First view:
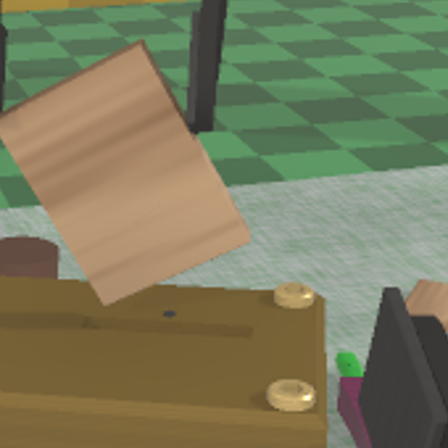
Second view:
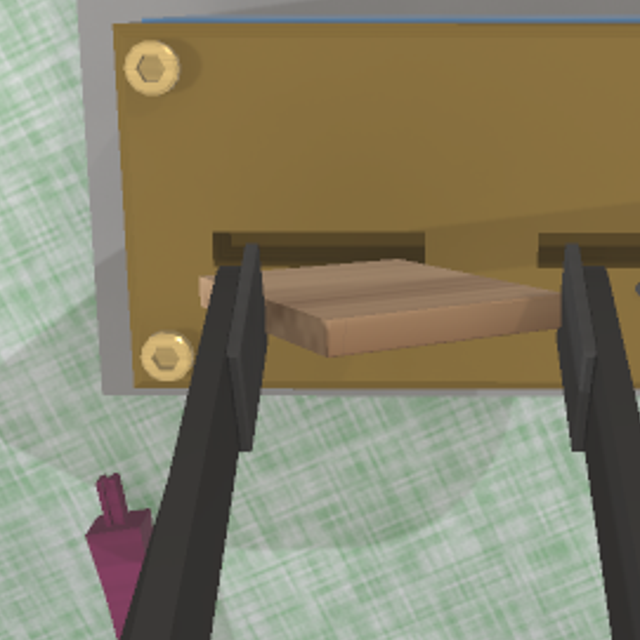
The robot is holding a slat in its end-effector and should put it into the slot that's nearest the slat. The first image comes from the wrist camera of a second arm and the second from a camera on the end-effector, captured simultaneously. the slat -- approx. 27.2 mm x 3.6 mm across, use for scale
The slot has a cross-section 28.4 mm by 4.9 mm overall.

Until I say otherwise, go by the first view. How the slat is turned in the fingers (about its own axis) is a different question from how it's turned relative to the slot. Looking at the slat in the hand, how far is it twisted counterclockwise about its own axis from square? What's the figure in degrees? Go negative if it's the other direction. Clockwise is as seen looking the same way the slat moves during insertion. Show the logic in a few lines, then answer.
Across its leading end, its midline runs from (106, 302) to (251, 237)
Square in the fingers, that would run from (106, 301) to (251, 238)
So it's rolled about 1° counterclockwise
So: 1
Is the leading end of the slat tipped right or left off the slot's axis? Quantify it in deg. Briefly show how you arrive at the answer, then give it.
Leading end at (176, 270)
30 mm back along its center line: (89, 121)
If it were straight, that would be at (182, 95)
The difference has a component of 93.1 px left
At about 6.31 px/mm, that's 93.1 / 6.31 = 14.8 mm
Its tail end leans asin(14.8 / 30) = 30° that way, so its leading end points right
So: 30° right
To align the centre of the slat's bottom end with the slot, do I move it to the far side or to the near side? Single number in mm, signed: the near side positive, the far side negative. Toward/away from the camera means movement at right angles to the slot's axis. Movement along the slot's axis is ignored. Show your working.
The first view: leading end at (176, 270), slot at (166, 327)
The second view: leading end at (302, 281), slot at (318, 249)
Let g be the gap along the axis, d the offset away from the first view's camera, and s the offset to the right in the first view
s ≈ 1.4 mm
In the first view it looks 9.5 mm out along the axis: 0.91 g + 0.41 d = 9.5
In the second view it looks 4.5 mm out along the axis: 0.22 g + 0.86 d + 0.46 s = 4.5
Solving: g = 9.5 mm, d = 2.0 mm
So: 2.0
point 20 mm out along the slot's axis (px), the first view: (170, 215)
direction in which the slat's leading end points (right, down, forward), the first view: [0.52, 0.78, 0.35]
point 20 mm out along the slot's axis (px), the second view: (303, 284)
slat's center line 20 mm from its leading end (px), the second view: (373, 301)
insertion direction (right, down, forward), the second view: [0.01, -0.24, 0.97]
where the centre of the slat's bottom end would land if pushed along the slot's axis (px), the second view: (310, 265)
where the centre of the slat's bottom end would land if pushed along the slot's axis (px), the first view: (175, 322)
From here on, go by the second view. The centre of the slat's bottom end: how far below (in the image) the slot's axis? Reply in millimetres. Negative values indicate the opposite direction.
2.1
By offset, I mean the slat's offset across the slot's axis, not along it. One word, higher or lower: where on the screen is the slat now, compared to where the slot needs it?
lower
